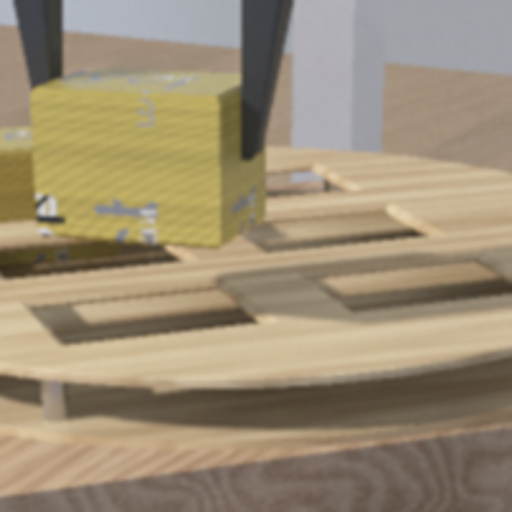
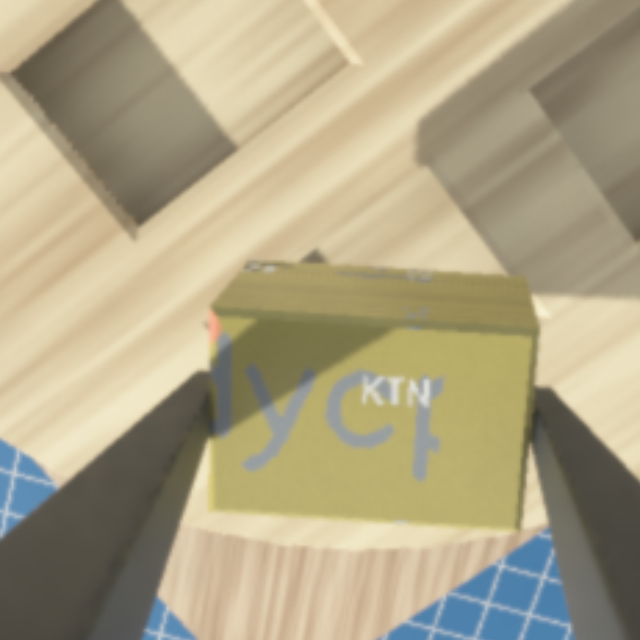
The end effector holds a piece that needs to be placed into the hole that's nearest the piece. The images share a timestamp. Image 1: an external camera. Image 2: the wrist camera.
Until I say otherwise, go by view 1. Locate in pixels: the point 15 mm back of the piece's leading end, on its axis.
(151, 154)

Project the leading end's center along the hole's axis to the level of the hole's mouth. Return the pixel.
(155, 312)

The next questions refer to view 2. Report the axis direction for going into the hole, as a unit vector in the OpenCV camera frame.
[0.02, -0.29, 0.96]

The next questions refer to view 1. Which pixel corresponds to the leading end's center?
(153, 228)

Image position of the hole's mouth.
(146, 310)

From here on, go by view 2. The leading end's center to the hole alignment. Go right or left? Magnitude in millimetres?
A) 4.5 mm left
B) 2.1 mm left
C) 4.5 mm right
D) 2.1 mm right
B

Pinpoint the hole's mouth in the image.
(376, 320)

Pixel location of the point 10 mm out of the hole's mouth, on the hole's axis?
(372, 338)

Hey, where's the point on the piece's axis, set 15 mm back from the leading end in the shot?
(376, 387)

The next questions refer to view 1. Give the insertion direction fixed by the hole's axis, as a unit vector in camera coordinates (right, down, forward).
[0.01, 0.90, 0.43]

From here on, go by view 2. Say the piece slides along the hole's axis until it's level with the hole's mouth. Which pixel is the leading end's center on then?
(388, 322)

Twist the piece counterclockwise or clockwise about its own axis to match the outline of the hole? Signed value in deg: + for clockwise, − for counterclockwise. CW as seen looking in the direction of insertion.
-40

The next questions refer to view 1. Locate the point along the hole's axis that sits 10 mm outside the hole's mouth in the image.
(145, 264)

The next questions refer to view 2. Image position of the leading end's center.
(383, 355)
